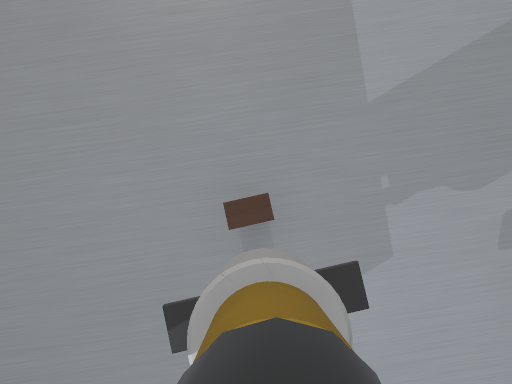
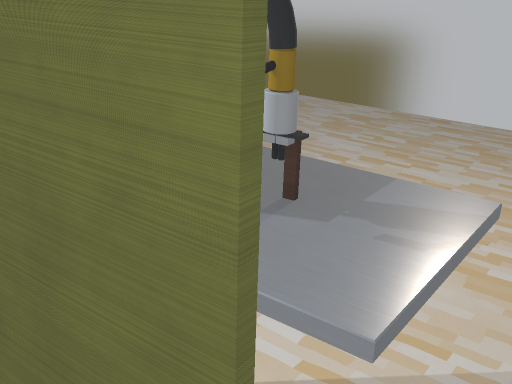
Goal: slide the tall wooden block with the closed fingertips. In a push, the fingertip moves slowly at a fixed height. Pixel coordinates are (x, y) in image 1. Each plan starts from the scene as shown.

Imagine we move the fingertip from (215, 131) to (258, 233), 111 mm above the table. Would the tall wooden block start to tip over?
Yes.

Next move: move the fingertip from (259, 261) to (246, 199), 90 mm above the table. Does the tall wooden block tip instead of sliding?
Yes

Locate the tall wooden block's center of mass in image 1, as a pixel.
(250, 213)
